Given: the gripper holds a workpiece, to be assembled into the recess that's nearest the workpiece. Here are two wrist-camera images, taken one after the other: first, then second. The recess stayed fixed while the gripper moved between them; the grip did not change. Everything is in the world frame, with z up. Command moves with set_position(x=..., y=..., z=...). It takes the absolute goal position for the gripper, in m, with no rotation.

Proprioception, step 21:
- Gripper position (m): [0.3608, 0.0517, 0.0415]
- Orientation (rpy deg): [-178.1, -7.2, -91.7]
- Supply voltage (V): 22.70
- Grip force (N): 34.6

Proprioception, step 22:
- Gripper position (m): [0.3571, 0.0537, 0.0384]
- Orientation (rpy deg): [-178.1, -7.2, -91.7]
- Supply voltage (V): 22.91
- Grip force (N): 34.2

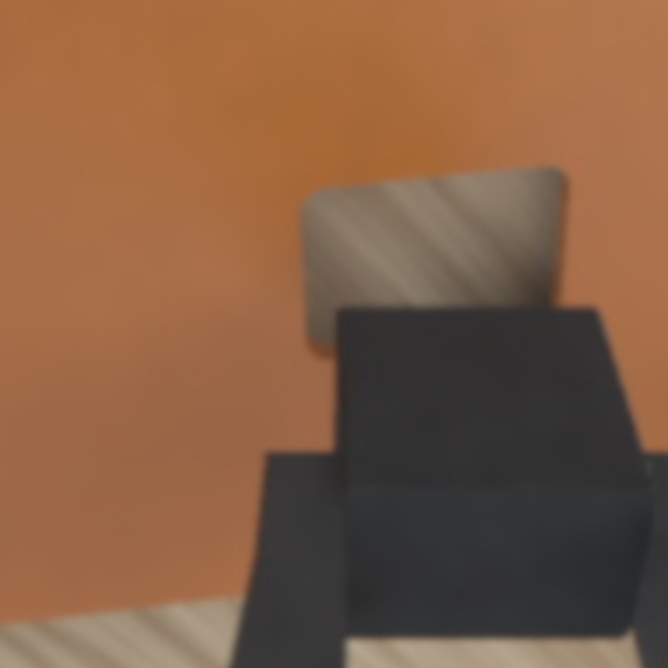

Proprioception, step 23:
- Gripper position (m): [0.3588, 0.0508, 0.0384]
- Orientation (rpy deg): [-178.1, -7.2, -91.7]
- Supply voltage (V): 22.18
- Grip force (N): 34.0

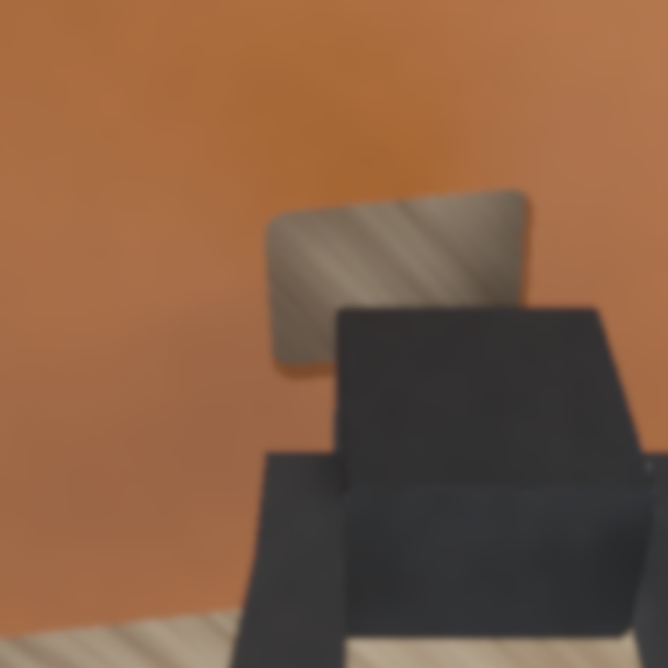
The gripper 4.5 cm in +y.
set_position(x=0.3588, y=0.0958, z=0.0384)
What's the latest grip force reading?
34.0 N
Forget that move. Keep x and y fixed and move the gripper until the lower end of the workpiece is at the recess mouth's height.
set_position(x=0.3588, y=0.0508, z=0.0223)
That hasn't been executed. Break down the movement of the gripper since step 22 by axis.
[0.0017, -0.0029, 0.0000]
